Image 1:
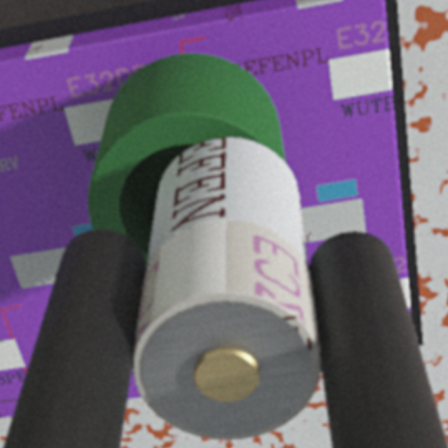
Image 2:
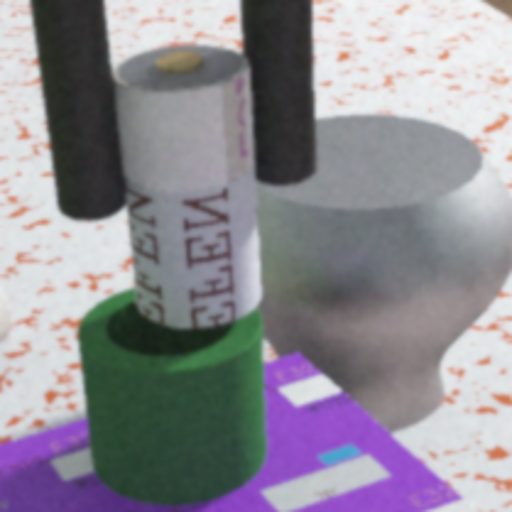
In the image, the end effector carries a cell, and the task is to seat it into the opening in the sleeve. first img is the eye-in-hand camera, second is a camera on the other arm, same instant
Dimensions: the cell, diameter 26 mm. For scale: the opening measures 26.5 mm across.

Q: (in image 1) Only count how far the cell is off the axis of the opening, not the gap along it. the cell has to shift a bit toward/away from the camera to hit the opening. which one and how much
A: away, 3.1 mm
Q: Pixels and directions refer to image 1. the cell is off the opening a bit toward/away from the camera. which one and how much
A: toward, 3.1 mm
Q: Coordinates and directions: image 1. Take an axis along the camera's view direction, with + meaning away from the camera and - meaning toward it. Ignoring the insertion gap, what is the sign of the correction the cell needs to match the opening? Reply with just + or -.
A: +
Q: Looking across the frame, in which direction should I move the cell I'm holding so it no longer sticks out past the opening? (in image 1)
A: To the left.
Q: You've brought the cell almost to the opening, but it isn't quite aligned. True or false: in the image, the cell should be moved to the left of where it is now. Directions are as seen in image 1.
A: True
